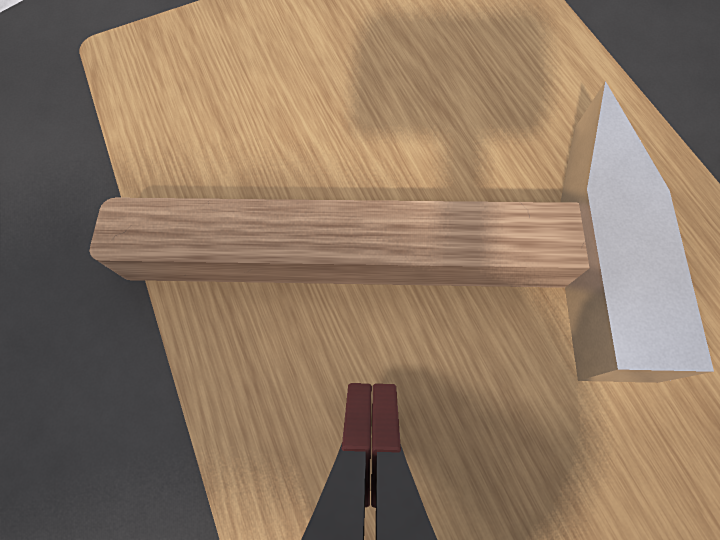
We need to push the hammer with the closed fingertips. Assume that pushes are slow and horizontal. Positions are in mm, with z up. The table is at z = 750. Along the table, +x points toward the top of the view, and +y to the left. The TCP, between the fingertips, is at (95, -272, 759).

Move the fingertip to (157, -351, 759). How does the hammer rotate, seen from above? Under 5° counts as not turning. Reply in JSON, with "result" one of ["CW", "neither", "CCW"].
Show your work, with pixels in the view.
The push goes from (371, 409) to (600, 221).
In the view, it goes mostly right.
The center of mass is at (588, 251). Projected to the push's height, it's at (584, 255).
The push's line passes above the center of mass.
Pushing right, above the center of mass, turns it clockwise.
Answer: {"result": "CW"}
